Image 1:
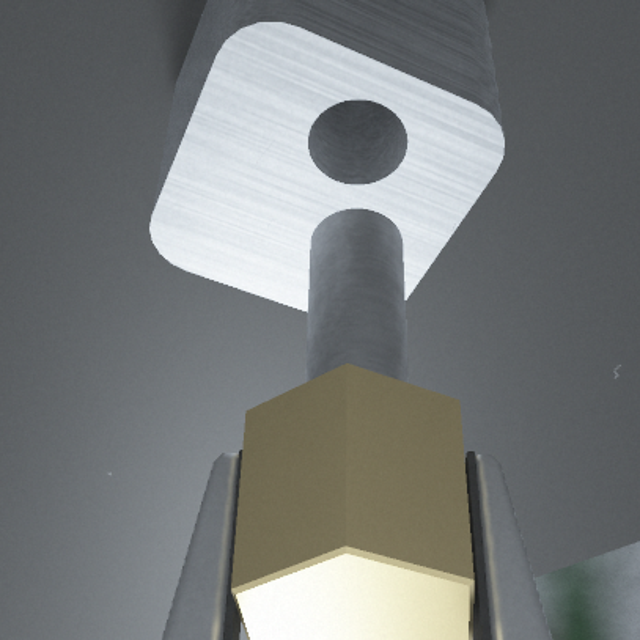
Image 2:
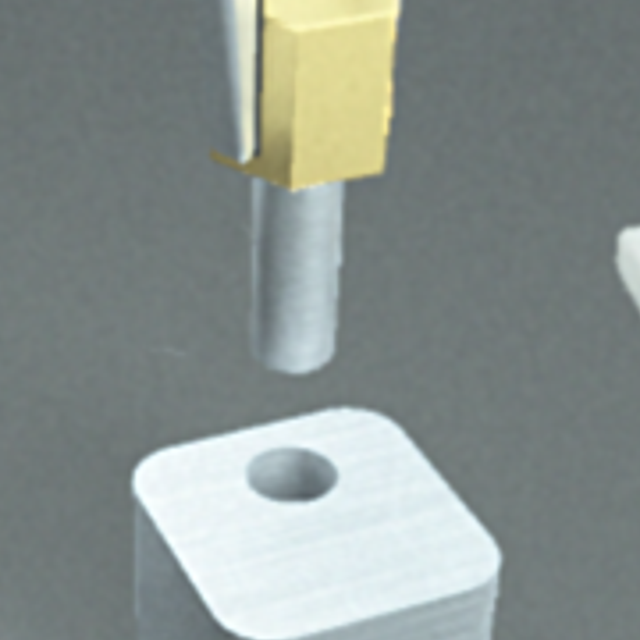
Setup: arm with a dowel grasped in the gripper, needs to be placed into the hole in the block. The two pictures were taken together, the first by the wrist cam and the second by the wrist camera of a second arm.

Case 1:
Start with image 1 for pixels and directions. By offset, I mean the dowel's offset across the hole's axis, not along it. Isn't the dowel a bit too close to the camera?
Yes
